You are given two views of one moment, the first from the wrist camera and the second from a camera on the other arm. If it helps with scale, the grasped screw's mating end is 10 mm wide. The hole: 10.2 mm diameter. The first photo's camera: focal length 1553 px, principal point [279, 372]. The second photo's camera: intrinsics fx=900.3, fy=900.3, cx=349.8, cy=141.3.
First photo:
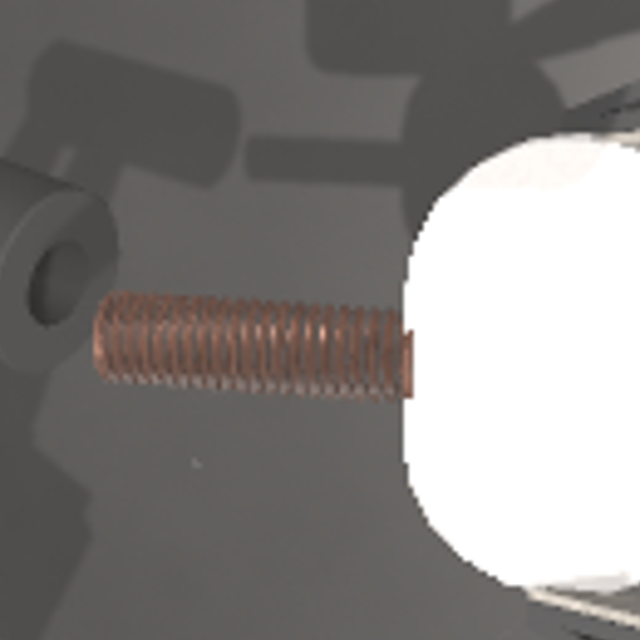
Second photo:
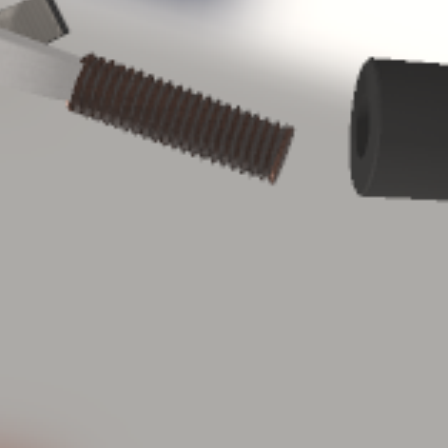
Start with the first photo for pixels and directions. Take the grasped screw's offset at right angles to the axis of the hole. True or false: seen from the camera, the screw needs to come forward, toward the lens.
False

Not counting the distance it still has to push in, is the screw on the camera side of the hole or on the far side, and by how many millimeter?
On the camera side, 4 mm.

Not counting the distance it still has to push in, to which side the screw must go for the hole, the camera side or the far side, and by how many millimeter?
To the far side, 4 mm.

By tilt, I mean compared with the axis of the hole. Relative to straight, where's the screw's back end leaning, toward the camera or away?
It's leaning away from the camera.

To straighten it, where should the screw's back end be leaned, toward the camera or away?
It should be leaned toward the camera.

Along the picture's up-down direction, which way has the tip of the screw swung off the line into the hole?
Downward

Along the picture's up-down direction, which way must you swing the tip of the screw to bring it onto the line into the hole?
Upward

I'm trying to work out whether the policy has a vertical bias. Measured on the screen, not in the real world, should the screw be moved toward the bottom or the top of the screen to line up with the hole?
Top

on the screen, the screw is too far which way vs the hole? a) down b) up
a

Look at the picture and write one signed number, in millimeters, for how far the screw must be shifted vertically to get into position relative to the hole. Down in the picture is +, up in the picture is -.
-3 mm
